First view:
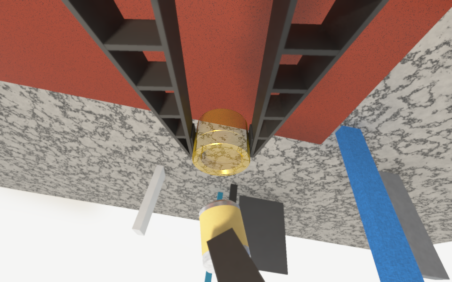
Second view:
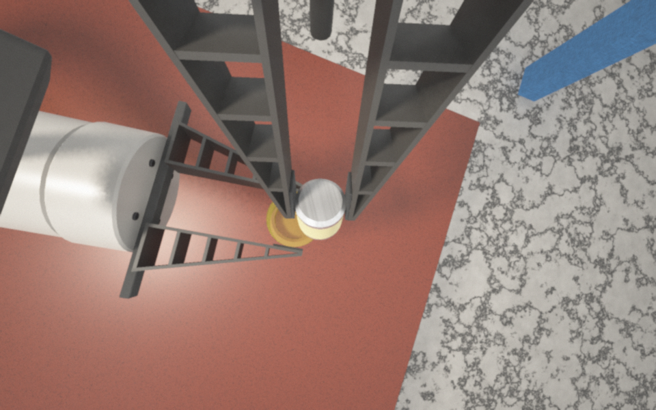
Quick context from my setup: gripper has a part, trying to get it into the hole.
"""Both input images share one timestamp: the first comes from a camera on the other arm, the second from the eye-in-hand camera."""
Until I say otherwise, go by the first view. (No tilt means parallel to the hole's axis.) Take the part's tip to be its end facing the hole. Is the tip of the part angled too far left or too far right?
Too far left
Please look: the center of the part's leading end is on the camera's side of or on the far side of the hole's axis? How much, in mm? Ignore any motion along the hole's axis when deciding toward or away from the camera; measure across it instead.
Far side, 14.5 mm
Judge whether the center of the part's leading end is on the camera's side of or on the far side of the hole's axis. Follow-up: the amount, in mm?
Far side, 14.5 mm
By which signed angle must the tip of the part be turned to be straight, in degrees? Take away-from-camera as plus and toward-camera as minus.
-7°
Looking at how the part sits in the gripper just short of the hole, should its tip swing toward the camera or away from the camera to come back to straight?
Its tip should swing 7° toward the camera.
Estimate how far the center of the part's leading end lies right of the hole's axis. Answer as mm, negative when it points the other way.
-0.2
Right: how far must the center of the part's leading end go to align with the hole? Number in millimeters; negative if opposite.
0.2
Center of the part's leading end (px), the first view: (219, 208)
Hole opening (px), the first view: (221, 161)
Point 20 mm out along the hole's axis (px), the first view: (220, 191)
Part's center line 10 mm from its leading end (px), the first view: (221, 224)
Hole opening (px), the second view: (294, 218)
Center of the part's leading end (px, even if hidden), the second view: (319, 219)
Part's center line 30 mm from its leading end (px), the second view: (320, 201)
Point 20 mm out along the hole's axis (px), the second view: (294, 215)
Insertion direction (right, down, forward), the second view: [-0.12, 0.15, 0.98]
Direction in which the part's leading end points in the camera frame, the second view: [-0.04, 0.34, 0.94]
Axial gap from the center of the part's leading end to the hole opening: 24.1 mm
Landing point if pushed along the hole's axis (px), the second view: (316, 223)
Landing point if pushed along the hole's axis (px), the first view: (220, 173)
